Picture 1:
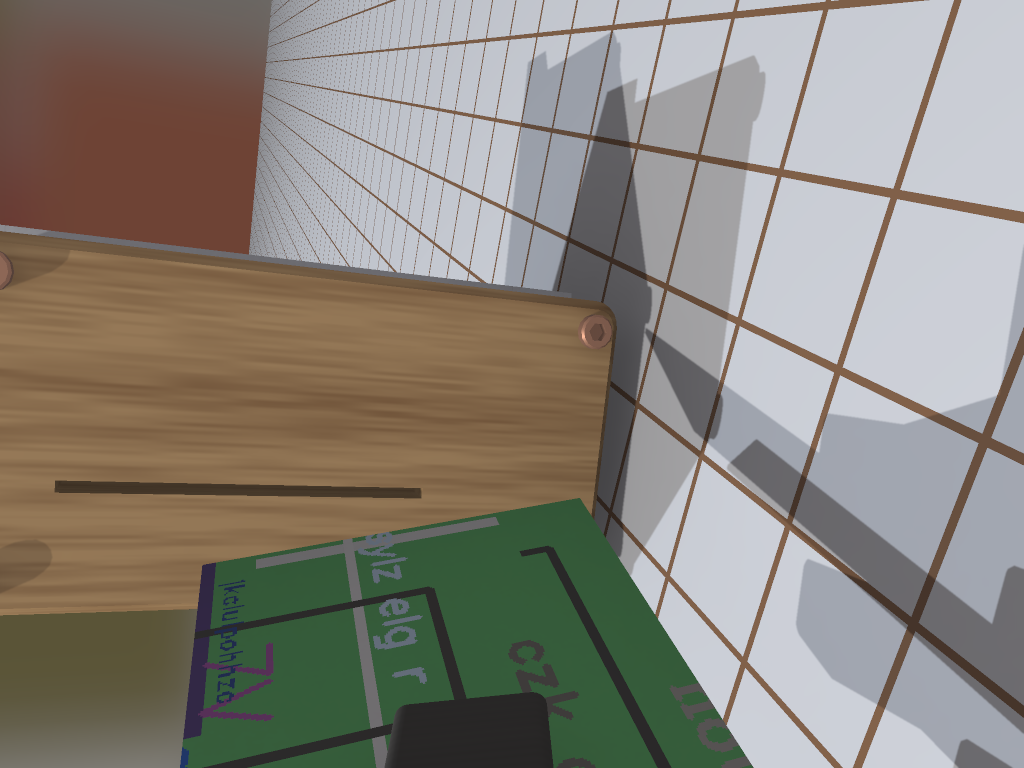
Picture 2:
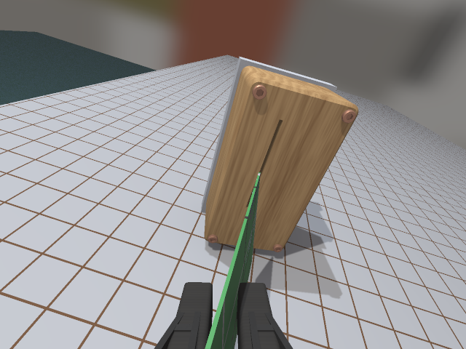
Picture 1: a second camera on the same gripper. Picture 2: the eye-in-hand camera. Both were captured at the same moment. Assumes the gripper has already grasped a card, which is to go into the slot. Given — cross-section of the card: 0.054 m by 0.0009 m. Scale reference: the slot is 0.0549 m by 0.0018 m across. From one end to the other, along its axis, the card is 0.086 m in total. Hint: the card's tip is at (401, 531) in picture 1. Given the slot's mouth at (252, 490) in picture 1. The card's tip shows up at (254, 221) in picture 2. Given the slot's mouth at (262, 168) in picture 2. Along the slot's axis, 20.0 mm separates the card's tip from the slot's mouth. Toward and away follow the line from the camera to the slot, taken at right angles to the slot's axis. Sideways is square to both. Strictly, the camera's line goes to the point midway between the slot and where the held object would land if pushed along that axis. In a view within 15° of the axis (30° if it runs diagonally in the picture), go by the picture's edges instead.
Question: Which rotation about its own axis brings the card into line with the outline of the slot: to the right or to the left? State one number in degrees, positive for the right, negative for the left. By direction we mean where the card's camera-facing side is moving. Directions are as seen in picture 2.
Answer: 14
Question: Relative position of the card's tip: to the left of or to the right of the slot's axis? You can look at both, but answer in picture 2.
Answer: left
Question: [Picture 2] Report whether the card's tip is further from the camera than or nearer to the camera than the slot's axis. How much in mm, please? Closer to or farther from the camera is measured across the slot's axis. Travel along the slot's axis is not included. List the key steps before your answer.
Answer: Picture 2: tip at (254, 221), slot at (262, 168)
Picture 1: tip at (401, 531), slot at (252, 490)
Let g be the gap along the axis, d the offset away from picture 2's camera, and s the offset to the right in picture 2
s ≈ -10.0 mm
In picture 2 it looks 23.9 mm out along the axis: 0.54 g + 0.84 d + 0.06 s = 23.9
In picture 1 it looks 18.1 mm across the axis (right is positive): 0.98 d - 0.2 s = 18.1
Solving: g = 19.8 mm, d = 16.4 mm
Answer: 16.4 mm further
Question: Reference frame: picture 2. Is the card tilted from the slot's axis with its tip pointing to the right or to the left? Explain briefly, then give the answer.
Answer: Tip at (254, 221)
50 mm back along its center line: (232, 316)
If it were straight, that would be at (275, 331)
The difference has a component of 37.0 px to the left
At about 3.16 px/mm, that's 37.0 / 3.16 = 11.7 mm
Its tail end leans asin(11.7 / 50) = 14° that way, so its tip points to the right
Answer: right
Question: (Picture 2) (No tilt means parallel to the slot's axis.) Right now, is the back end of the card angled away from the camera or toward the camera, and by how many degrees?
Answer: Toward the camera, 11 degrees
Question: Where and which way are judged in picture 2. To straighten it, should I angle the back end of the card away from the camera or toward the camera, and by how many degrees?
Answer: Away from the camera, 11 degrees
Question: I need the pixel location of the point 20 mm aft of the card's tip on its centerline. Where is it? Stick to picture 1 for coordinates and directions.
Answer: (425, 623)
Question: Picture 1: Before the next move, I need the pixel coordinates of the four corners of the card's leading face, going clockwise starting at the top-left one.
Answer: (213, 562), (570, 498), (570, 503), (214, 567)
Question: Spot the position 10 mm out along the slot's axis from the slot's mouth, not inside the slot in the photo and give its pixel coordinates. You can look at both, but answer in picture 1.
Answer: (257, 506)
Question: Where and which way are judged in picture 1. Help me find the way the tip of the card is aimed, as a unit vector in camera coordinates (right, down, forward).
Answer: [-0.27, -0.40, 0.87]
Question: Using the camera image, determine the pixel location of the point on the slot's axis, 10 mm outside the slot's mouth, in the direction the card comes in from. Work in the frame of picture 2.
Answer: (265, 179)
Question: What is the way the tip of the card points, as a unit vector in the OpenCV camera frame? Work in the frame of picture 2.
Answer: [0.22, -0.42, 0.88]
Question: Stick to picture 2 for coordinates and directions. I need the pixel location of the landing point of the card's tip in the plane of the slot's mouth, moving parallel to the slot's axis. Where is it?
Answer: (250, 196)
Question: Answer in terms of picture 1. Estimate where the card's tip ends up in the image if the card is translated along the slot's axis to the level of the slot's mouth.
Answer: (373, 496)
